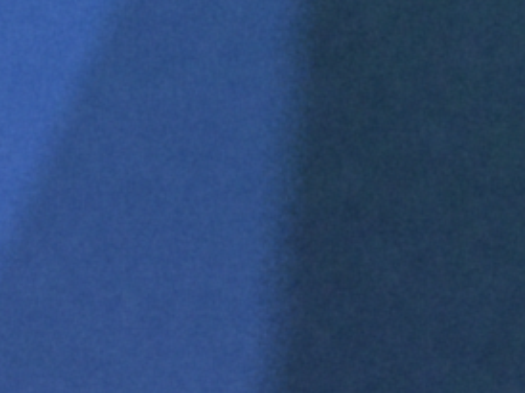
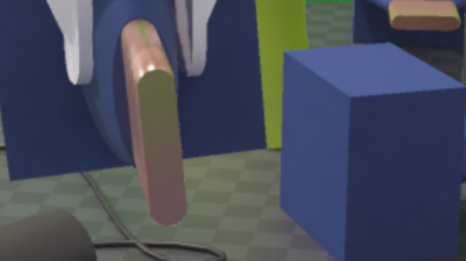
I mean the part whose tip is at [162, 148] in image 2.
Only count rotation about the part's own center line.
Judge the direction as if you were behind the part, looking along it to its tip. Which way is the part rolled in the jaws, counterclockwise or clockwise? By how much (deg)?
6 degrees clockwise

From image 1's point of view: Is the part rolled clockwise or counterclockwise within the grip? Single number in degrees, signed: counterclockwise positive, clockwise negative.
-6

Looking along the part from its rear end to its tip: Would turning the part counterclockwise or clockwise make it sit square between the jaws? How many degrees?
6 degrees counterclockwise
